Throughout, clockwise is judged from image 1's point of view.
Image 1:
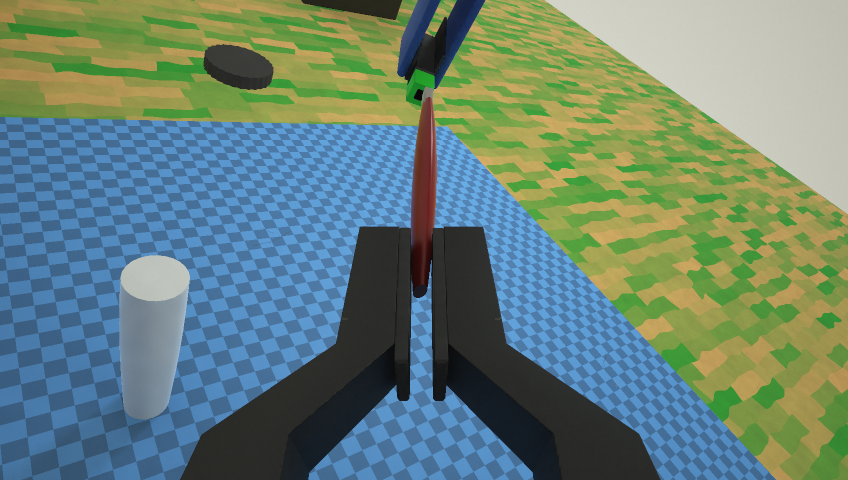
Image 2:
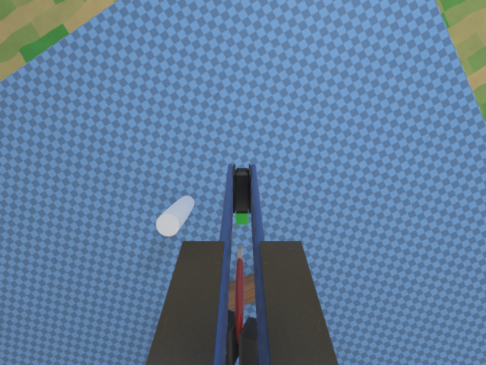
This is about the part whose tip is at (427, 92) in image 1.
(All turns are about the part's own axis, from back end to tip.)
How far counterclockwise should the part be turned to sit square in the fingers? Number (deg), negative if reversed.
16.4
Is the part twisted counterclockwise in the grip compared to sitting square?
no
